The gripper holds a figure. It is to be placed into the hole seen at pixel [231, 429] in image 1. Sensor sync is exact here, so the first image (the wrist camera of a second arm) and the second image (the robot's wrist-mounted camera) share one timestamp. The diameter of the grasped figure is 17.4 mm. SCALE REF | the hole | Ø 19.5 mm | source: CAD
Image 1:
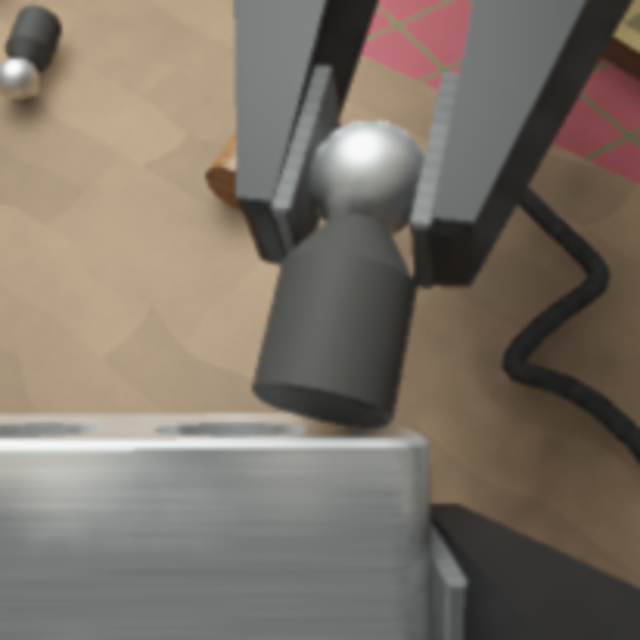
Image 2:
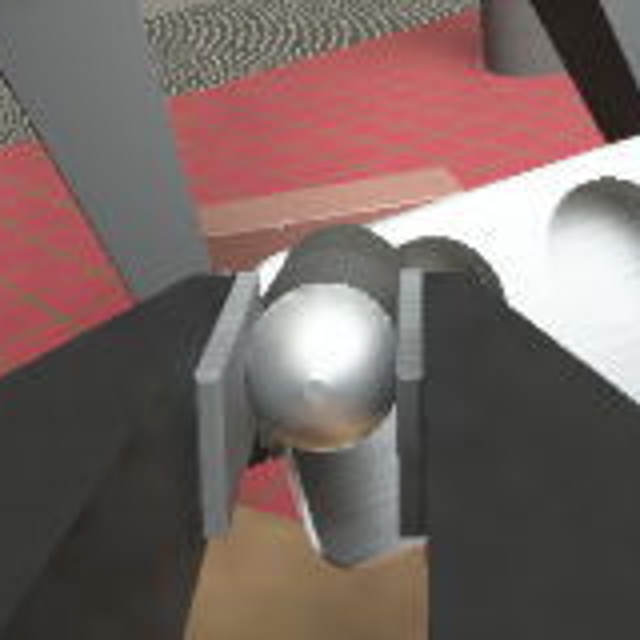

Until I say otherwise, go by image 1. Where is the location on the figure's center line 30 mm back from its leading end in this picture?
[367, 187]

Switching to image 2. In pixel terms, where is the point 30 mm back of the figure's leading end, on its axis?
[324, 363]

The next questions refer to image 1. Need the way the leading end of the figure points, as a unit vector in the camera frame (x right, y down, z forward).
[-0.24, 0.92, -0.30]

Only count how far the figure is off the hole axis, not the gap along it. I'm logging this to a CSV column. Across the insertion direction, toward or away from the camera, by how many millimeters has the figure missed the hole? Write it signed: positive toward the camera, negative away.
5.3

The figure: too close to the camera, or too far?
Too close

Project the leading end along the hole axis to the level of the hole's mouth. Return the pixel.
[320, 433]

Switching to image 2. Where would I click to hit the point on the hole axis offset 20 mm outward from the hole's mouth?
[465, 299]

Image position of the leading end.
[344, 292]

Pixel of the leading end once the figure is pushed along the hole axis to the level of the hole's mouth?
[342, 294]

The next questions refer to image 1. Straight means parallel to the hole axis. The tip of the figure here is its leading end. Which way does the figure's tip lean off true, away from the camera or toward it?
Toward

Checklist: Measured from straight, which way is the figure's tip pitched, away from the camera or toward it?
The tip is pitched 15° toward the camera.

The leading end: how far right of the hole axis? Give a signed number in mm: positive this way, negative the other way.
11.0

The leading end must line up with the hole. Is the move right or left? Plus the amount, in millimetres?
left, 11.0 mm

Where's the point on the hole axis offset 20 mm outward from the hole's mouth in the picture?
[230, 272]

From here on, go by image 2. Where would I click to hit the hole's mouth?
[435, 311]

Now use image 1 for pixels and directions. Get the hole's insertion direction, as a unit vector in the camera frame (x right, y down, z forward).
[0.00, 1.00, -0.07]

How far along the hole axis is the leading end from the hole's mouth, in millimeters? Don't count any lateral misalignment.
2.9 mm

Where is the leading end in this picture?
[320, 409]

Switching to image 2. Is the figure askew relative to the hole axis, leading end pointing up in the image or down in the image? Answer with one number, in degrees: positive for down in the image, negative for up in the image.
-18

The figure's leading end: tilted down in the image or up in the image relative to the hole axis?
up
